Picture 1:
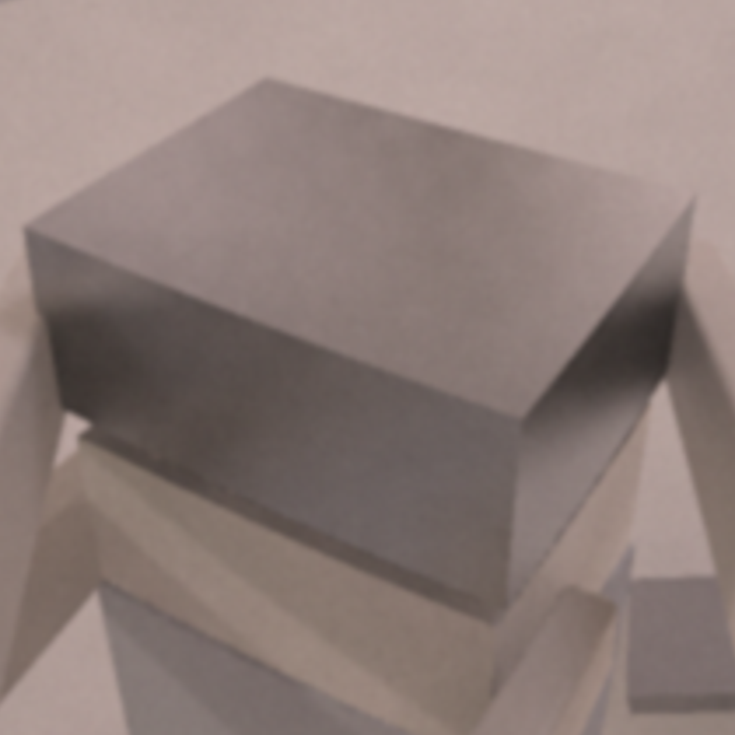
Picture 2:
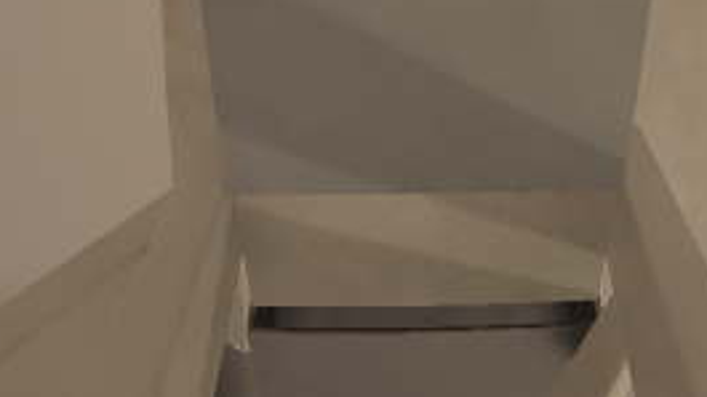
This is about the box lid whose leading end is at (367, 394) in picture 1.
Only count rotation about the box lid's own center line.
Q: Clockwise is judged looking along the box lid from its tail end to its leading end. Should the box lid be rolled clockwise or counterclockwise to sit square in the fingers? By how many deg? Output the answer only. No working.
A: 32° counterclockwise
